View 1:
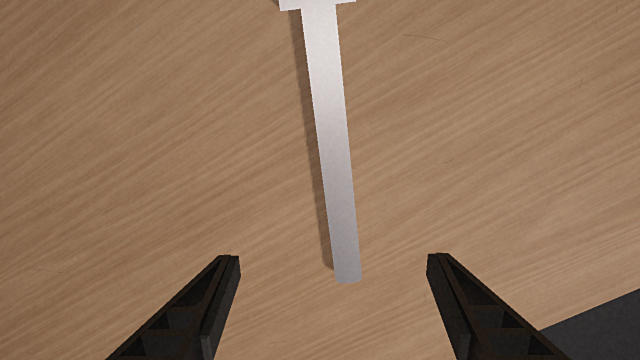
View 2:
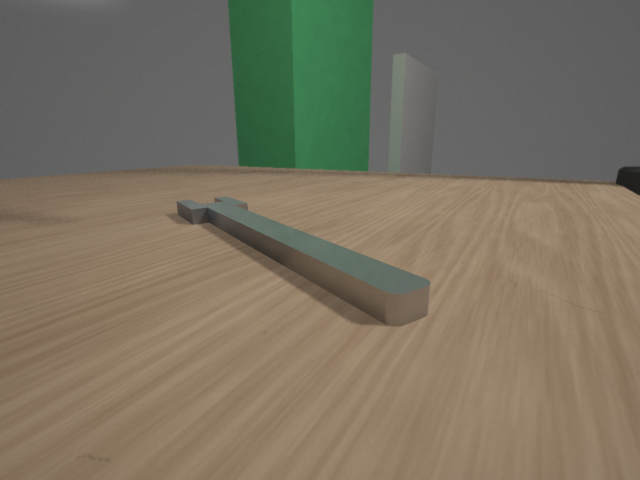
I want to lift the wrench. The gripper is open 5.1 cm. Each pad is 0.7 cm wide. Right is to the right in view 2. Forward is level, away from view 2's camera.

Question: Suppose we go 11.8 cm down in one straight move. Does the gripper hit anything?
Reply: No.
